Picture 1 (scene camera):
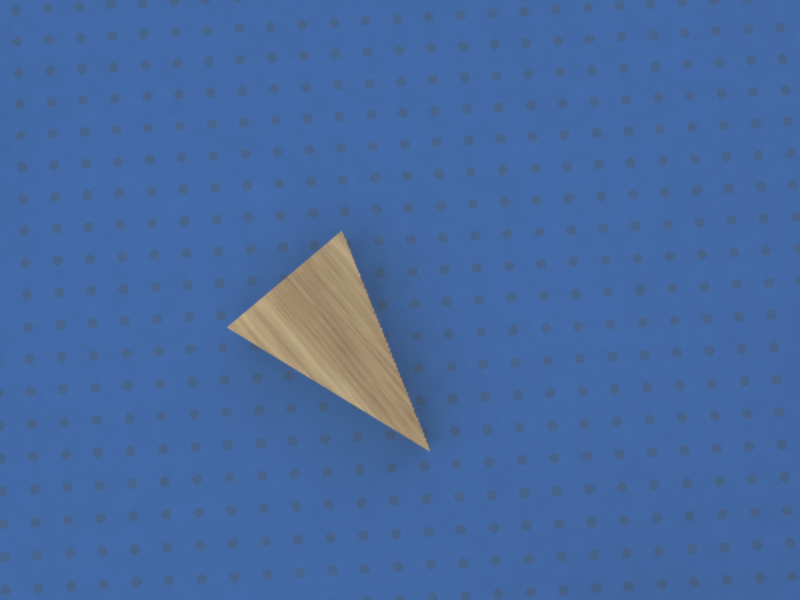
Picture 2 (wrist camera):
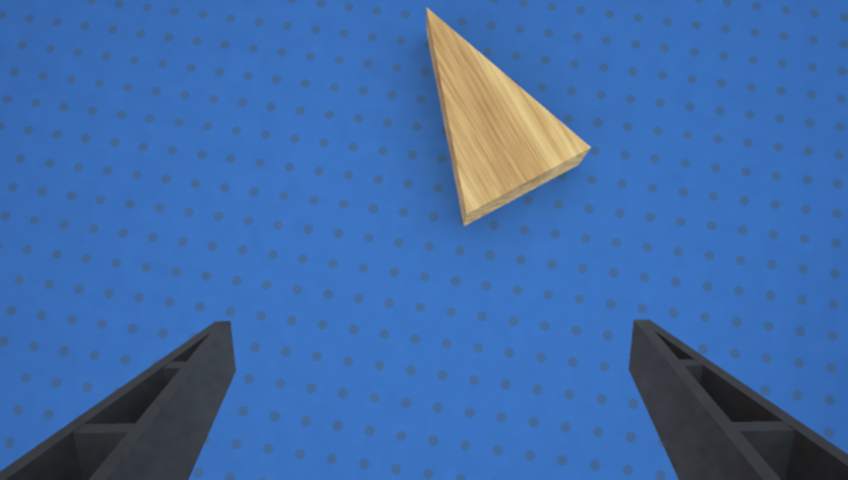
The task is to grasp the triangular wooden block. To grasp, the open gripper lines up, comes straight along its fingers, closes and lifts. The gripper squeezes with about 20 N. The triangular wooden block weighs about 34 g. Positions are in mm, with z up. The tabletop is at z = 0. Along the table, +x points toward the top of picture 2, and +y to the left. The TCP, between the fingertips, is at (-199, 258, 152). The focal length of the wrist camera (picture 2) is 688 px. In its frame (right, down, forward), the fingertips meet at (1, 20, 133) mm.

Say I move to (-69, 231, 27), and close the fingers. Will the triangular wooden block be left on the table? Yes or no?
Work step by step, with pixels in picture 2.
Open fingertips: (403, 35) and (592, 33)
Their height above the table: 27 mm
Way in: clear.
Between the pads: nothing. They close 1 mm short of it.
Answer: Yes

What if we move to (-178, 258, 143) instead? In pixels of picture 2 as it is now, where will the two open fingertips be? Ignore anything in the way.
(250, 250) and (613, 248)

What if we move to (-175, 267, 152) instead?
(197, 229) and (581, 227)
